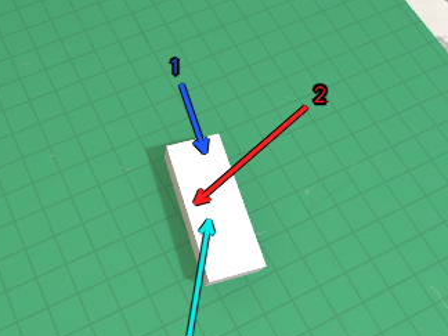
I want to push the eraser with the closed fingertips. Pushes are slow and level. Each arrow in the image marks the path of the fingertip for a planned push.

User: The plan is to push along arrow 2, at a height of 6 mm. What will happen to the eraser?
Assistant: It slides, and turns counterclockwise by about 40° (seen from above).
